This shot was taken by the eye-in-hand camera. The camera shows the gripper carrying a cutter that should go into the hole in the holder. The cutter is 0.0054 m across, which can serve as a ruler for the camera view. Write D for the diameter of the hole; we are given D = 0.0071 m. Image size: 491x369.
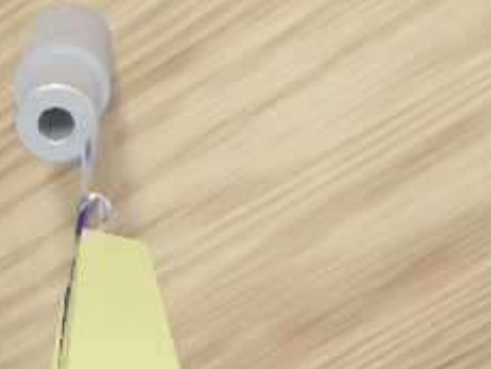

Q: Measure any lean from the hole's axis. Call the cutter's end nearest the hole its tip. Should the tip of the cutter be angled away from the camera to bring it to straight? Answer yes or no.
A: no
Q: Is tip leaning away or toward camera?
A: away
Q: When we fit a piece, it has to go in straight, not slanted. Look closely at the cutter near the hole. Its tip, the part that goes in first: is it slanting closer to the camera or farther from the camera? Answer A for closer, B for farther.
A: B
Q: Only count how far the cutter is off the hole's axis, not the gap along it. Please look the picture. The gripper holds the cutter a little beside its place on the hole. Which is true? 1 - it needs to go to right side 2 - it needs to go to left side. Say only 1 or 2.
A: 2
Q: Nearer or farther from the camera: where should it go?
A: nearer
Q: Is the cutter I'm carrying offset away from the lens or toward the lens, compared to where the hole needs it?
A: It's offset away from the lens.
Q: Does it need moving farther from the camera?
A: No.
